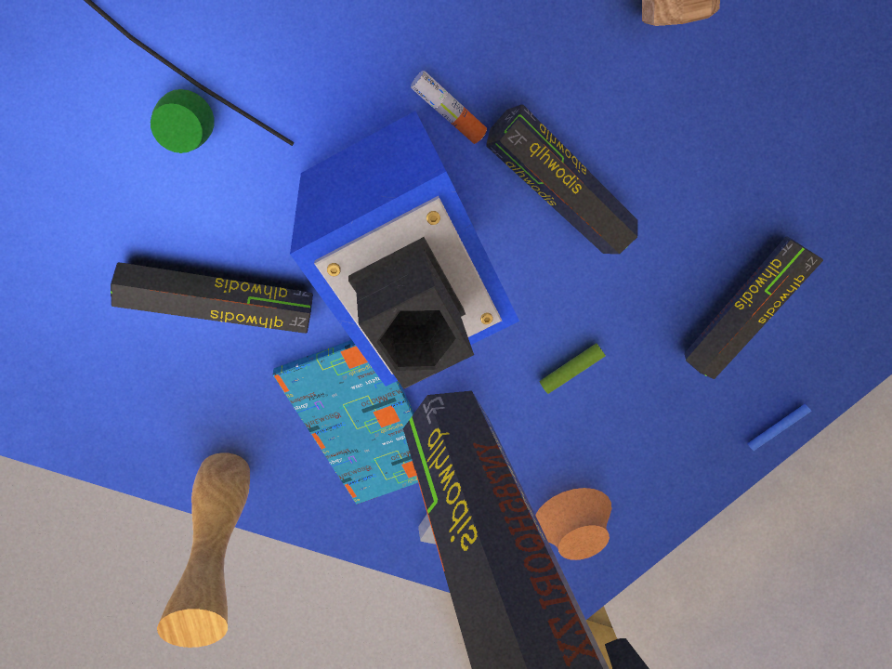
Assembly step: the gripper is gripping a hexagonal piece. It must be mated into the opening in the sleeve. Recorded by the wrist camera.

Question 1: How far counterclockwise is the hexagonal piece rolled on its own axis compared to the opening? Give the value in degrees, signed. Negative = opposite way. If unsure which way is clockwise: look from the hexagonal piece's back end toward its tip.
0

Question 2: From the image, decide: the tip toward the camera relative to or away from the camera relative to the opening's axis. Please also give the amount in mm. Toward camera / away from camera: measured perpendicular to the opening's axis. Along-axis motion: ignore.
Away, 3 mm

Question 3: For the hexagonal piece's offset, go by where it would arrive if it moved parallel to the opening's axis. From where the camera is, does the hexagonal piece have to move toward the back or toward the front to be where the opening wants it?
front

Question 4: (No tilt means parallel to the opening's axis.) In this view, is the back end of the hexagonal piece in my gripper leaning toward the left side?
No

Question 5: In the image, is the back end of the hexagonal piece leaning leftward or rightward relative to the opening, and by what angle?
Rightward, 5°

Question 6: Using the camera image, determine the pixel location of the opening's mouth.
[418, 340]

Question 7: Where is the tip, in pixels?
[446, 422]

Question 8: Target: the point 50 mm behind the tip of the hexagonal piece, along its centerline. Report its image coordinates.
[497, 556]

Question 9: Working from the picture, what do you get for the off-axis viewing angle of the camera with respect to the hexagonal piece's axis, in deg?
43°

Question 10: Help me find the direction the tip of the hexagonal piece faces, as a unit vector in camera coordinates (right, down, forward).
[-0.25, -0.52, 0.82]

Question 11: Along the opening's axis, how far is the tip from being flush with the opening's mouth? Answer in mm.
42 mm

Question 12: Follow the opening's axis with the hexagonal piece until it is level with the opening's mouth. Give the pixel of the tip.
[427, 345]

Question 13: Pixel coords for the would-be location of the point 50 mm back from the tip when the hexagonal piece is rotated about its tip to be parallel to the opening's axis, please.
[479, 562]
